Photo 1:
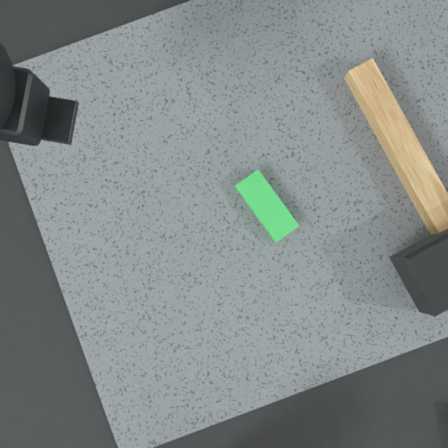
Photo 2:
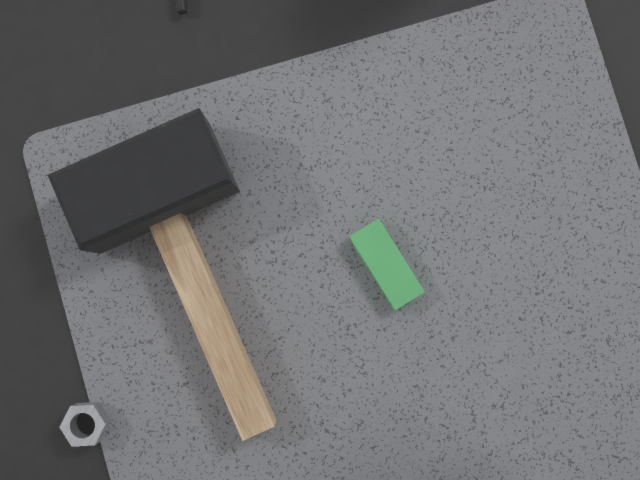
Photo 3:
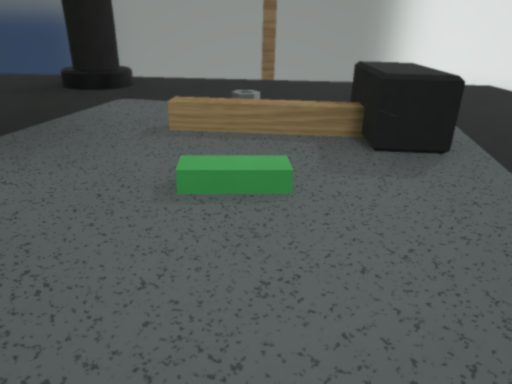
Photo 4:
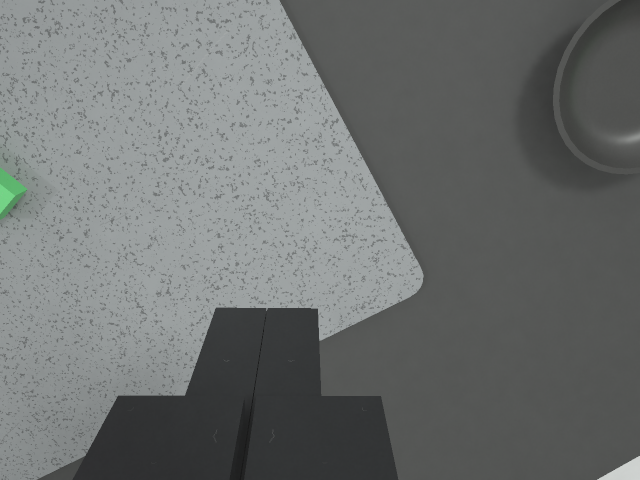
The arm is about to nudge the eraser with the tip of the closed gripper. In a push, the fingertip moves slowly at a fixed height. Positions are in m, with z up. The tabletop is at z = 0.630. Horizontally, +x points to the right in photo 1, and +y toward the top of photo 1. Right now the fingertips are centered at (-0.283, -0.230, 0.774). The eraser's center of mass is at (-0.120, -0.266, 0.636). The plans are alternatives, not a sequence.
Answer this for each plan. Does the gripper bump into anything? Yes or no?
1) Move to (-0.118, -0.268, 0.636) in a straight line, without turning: Yes
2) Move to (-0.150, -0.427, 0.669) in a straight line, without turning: No
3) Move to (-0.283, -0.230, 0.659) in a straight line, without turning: No
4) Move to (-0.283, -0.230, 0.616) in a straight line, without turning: Yes
